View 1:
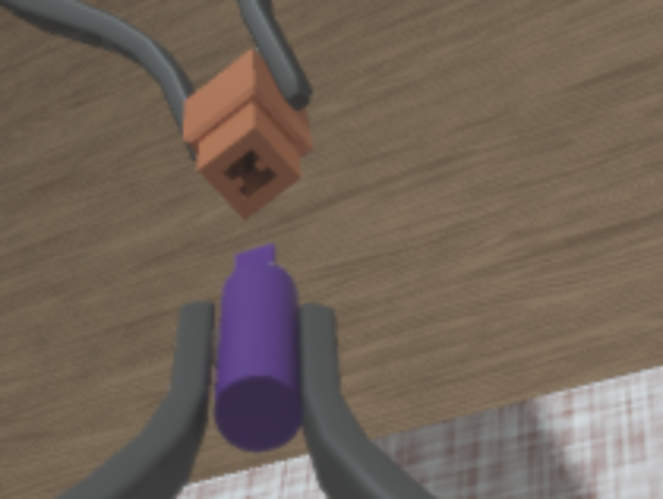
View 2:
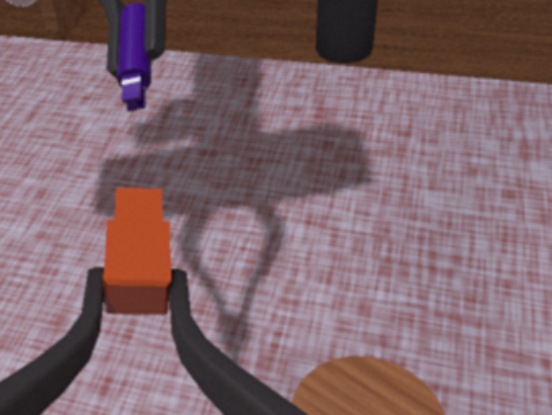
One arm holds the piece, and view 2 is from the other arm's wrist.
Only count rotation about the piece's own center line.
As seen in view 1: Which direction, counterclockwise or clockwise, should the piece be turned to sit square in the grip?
Clockwise
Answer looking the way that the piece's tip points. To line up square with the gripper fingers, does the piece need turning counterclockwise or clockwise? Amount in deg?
21 degrees clockwise
